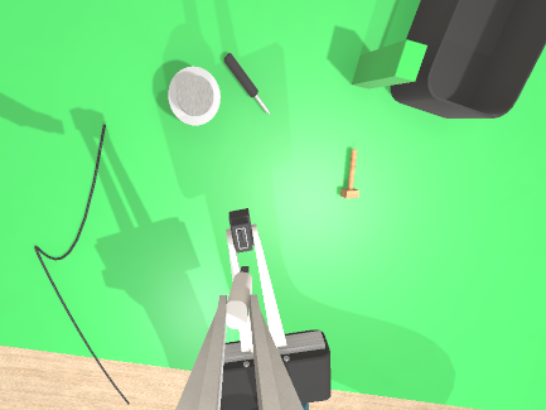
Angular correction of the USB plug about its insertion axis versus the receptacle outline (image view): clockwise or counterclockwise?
counterclockwise
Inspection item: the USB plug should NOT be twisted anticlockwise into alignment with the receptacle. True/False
False
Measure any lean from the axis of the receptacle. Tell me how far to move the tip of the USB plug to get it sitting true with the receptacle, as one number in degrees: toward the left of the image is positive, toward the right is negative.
7°
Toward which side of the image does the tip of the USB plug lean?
Right
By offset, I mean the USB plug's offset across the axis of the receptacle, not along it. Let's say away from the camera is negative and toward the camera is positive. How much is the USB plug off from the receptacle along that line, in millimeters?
-14.5 mm
